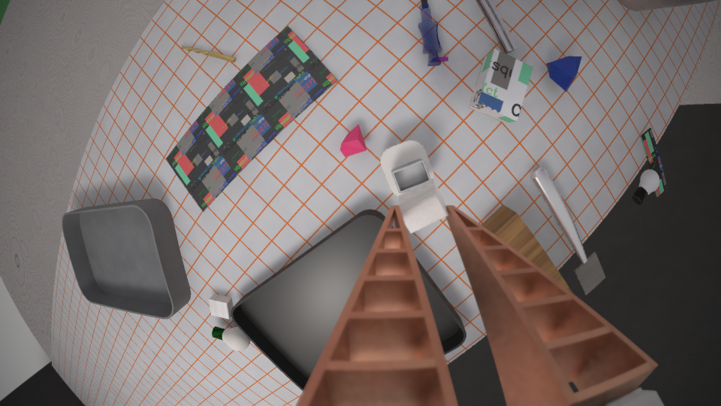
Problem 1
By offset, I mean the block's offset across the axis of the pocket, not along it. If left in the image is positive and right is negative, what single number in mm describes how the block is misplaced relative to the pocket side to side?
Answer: -2 mm

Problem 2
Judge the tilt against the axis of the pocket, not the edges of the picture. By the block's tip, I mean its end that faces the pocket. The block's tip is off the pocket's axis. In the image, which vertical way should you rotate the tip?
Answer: Down

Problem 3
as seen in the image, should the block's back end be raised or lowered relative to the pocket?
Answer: it should be raised.

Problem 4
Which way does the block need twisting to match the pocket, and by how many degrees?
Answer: Clockwise, 8°

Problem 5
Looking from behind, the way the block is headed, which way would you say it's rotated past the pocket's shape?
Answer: Counterclockwise.

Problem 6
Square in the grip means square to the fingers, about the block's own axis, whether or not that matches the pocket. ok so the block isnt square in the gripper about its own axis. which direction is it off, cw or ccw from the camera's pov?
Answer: ccw

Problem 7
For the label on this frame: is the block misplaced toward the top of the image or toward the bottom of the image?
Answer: Bottom

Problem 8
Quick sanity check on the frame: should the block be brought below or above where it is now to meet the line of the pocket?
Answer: Above
